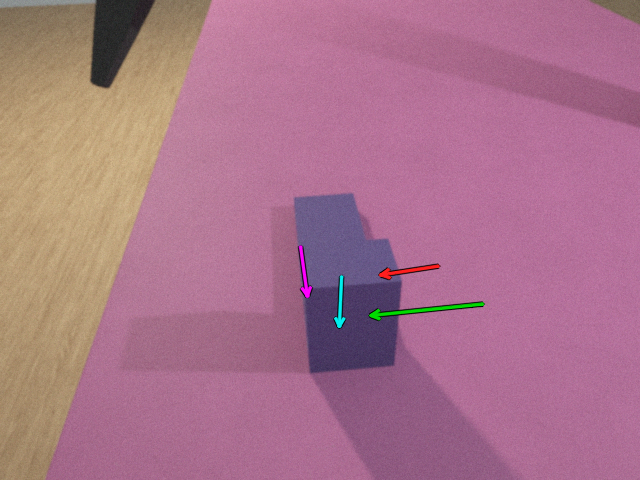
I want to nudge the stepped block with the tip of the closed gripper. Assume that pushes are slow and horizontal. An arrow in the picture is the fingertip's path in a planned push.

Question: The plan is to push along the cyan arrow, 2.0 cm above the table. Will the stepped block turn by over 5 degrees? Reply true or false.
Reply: false
